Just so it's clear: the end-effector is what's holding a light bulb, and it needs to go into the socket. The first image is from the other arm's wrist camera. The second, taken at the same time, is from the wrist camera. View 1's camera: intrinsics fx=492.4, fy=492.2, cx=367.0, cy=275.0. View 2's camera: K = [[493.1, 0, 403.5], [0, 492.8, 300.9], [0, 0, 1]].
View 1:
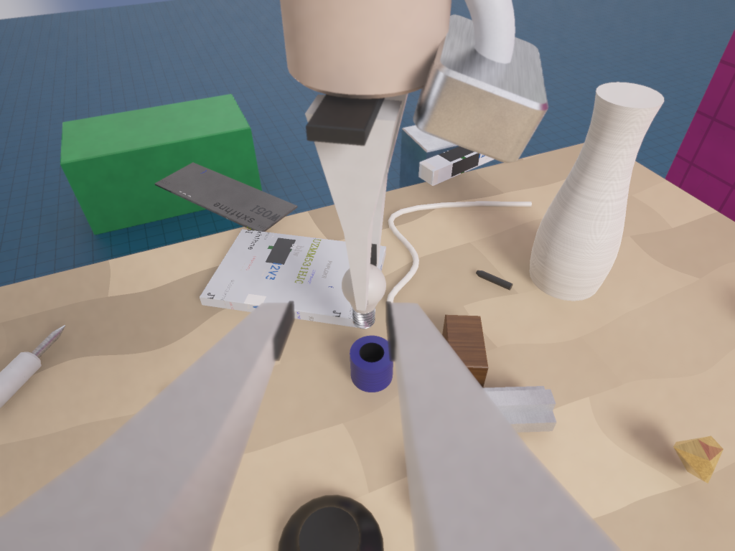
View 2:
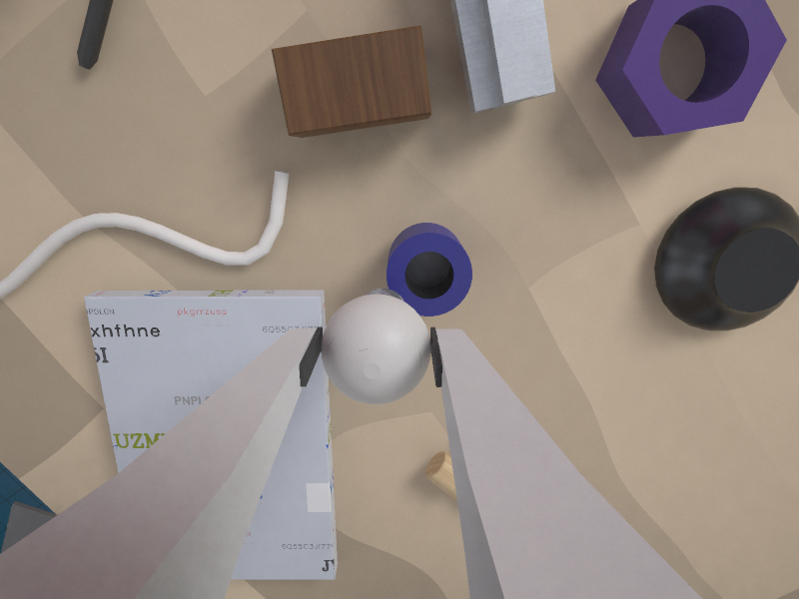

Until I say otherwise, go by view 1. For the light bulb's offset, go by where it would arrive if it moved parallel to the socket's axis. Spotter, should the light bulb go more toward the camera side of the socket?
Yes
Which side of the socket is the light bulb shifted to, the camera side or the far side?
The far side, 15.0 mm.
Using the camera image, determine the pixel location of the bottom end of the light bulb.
[363, 320]
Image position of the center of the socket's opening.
[371, 352]
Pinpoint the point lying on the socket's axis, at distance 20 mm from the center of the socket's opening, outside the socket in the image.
[371, 330]
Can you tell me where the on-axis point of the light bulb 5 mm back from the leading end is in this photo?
[363, 315]
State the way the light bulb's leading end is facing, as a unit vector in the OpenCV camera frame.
[-0.01, 0.74, 0.67]
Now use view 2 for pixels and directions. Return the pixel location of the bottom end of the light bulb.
[383, 310]
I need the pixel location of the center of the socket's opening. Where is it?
[429, 275]
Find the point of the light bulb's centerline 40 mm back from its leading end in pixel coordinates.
[373, 366]
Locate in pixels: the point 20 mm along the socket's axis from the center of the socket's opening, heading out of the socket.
[433, 293]
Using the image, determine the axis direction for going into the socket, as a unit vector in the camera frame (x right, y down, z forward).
[0.00, -0.29, 0.96]
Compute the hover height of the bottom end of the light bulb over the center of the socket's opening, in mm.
11.4 mm
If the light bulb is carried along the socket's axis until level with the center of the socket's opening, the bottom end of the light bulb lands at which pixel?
[384, 299]
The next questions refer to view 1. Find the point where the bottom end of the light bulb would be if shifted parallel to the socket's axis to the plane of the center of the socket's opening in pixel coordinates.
[363, 333]
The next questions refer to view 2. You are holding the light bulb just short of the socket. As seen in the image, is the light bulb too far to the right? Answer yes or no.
No
